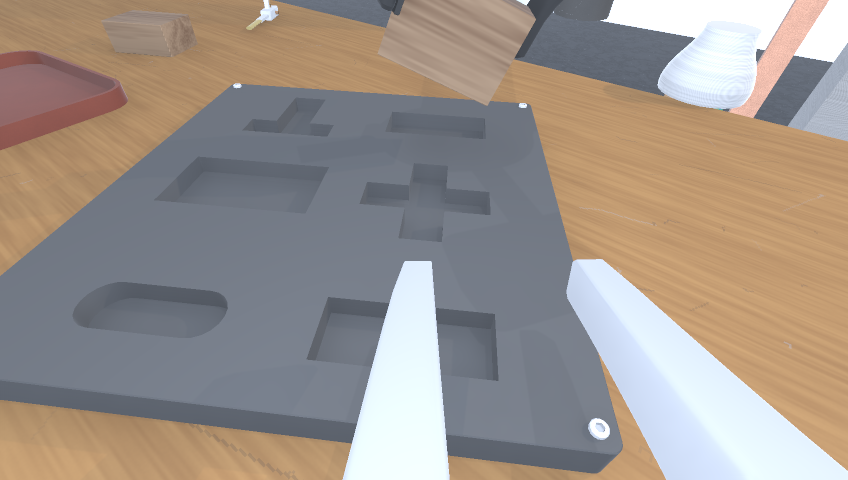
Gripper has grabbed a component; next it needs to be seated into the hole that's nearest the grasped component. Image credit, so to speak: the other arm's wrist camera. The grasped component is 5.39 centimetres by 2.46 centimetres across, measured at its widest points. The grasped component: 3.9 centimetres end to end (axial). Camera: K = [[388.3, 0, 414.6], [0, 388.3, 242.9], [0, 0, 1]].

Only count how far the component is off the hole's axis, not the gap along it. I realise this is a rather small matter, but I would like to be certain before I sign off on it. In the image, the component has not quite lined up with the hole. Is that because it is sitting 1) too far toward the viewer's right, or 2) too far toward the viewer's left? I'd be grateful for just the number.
2

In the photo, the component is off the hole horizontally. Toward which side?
The left side

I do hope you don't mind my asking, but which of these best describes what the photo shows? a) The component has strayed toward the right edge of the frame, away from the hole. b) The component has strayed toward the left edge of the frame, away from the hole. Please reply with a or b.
b

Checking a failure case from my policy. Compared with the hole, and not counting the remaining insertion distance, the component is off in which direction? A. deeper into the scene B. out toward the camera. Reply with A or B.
B

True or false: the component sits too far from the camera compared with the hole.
False

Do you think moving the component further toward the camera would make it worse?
Yes

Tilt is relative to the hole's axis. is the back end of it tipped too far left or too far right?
right
